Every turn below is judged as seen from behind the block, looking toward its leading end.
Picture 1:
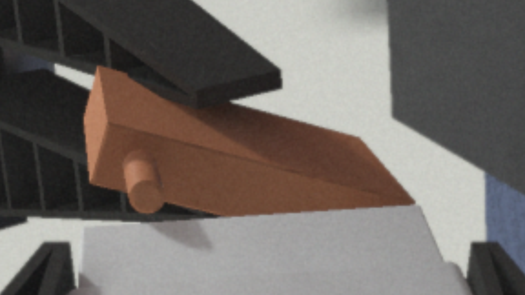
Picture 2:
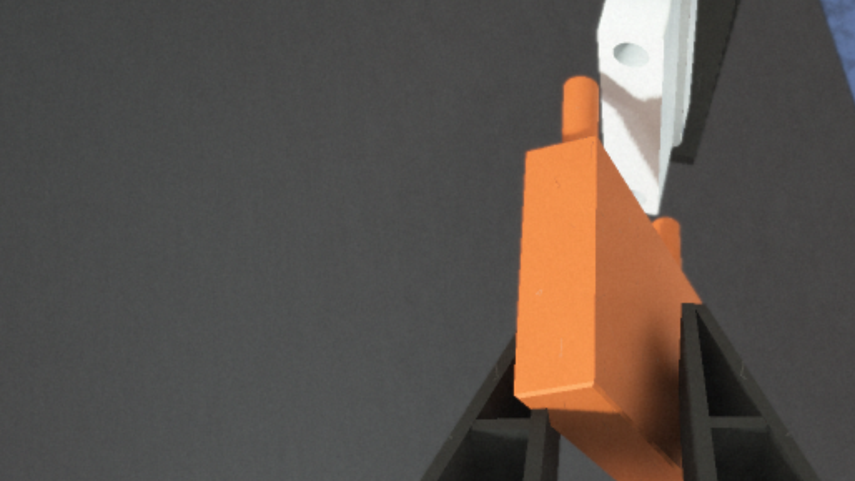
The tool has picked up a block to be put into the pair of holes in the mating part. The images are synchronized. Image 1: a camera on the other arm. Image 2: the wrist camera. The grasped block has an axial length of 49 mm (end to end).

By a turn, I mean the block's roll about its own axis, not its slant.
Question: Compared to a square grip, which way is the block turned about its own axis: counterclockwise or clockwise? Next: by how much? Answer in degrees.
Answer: counterclockwise, 21 deg
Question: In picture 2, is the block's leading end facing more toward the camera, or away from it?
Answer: away
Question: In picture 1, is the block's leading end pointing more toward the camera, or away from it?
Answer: toward
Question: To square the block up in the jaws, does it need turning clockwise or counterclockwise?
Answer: clockwise
